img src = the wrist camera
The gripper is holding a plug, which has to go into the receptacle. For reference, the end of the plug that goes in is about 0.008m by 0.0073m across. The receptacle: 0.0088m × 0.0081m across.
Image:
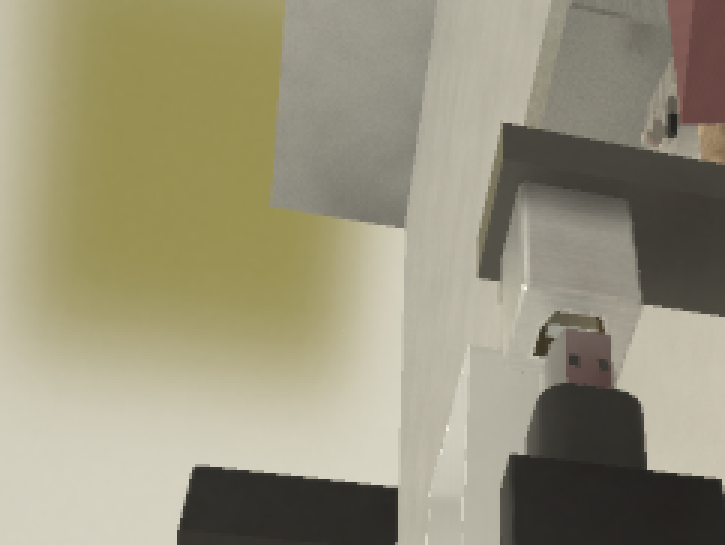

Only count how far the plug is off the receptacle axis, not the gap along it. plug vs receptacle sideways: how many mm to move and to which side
1.0 mm, left
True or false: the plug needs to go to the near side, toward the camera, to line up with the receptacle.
False
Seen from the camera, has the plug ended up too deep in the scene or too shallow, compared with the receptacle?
Too shallow
